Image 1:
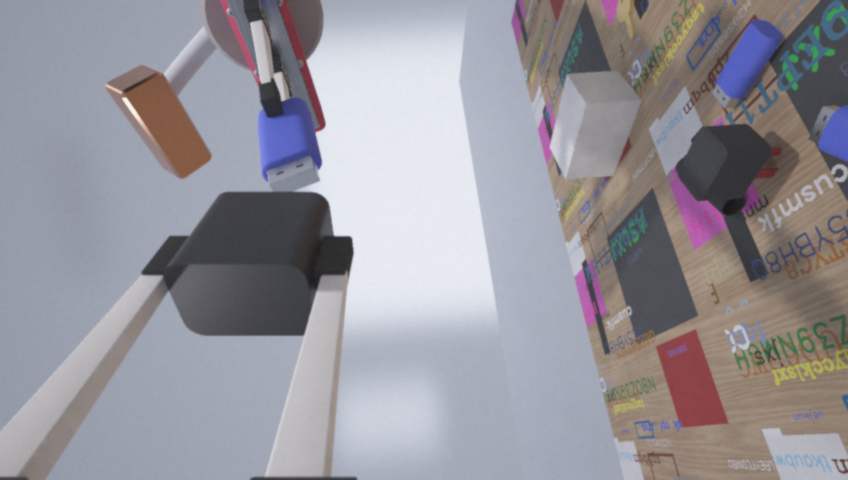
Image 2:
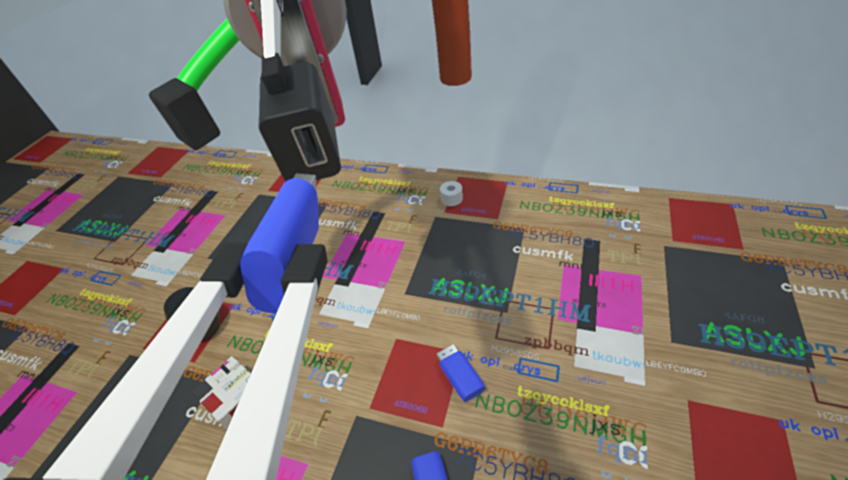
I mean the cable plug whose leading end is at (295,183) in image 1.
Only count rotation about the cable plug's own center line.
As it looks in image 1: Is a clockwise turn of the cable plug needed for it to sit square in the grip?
yes

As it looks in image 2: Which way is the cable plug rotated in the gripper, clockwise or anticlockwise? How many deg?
5.4° clockwise
